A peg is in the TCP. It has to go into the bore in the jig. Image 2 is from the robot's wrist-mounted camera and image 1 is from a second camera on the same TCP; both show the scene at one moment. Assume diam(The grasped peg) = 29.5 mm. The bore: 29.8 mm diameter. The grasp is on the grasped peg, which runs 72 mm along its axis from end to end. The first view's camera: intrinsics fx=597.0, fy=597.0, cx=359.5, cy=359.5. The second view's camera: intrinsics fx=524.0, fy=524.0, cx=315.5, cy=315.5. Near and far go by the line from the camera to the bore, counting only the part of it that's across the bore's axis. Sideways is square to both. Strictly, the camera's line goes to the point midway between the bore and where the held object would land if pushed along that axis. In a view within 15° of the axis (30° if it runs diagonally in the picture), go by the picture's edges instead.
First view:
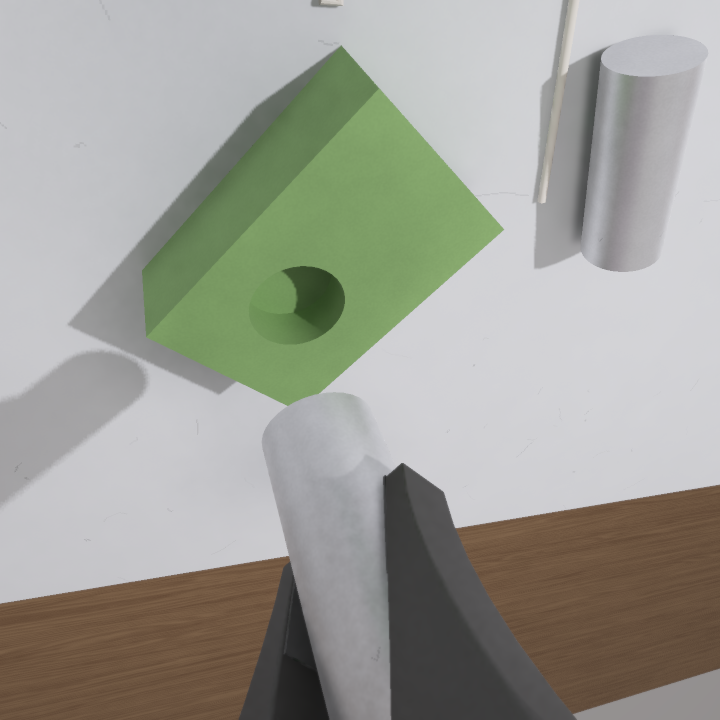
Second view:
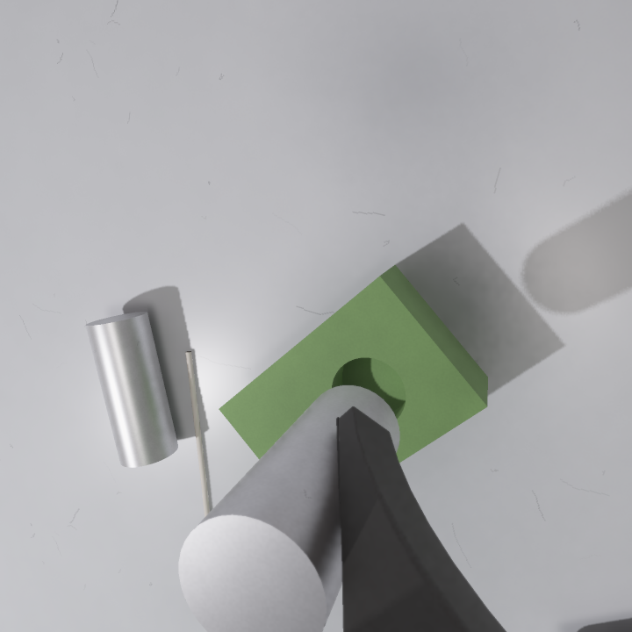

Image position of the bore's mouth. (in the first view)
(297, 307)
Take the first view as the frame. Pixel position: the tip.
(318, 432)
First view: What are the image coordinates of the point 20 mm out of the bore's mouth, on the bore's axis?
(313, 350)
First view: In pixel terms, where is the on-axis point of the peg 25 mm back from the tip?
(346, 515)
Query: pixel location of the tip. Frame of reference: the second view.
(352, 430)
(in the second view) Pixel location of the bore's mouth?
(367, 393)
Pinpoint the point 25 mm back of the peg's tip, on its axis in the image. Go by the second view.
(328, 468)
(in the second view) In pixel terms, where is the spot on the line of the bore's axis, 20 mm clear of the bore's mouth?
(355, 413)
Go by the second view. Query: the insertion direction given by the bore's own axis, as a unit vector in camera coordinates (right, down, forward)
[0.31, -0.21, 0.93]
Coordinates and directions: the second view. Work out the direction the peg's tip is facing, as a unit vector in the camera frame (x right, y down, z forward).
[0.32, -0.19, 0.93]
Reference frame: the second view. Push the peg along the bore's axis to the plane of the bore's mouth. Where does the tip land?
(380, 382)
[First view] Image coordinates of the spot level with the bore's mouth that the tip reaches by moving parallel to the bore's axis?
(283, 323)
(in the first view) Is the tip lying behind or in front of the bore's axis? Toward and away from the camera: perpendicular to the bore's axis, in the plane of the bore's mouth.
behind
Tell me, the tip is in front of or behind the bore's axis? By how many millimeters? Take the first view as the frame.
4.4 mm behind
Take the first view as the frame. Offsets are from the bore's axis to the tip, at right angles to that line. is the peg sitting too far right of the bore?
no
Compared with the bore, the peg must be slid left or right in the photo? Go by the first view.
Right
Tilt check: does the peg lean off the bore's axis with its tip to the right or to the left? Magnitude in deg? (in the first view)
0.7° left
